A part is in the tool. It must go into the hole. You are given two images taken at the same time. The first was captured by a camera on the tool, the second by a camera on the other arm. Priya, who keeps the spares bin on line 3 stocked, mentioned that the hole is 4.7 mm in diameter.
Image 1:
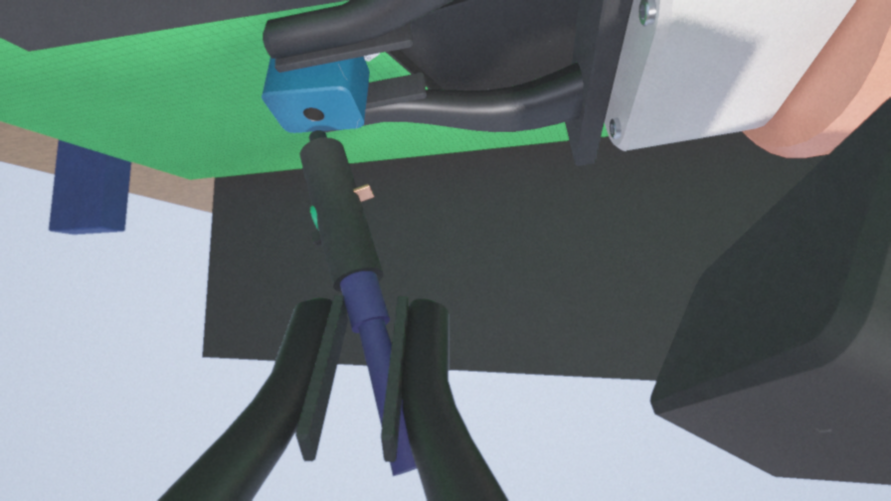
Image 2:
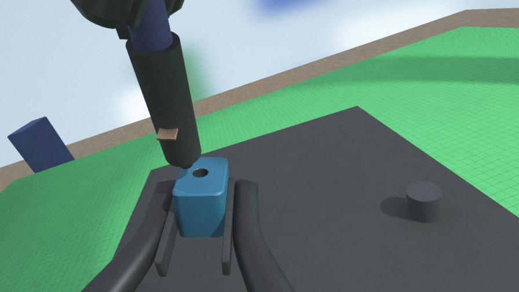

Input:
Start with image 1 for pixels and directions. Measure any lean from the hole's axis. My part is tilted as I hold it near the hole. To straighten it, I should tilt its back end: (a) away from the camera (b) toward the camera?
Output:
a

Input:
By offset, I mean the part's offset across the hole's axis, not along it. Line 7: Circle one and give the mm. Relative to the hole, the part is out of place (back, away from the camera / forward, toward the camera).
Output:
Back, away from the camera, 4 mm

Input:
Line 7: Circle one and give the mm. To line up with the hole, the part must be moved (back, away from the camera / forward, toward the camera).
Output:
Forward, toward the camera, 4 mm

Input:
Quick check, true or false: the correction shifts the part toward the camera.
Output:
True

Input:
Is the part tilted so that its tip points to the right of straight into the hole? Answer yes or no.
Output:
no

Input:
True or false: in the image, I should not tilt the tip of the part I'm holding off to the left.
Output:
True

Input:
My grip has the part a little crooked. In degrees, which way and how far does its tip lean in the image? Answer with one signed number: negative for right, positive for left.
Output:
18°

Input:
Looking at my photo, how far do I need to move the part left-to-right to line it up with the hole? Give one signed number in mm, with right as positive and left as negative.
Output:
-2 mm

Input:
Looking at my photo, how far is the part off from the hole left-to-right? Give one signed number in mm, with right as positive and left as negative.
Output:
+2 mm
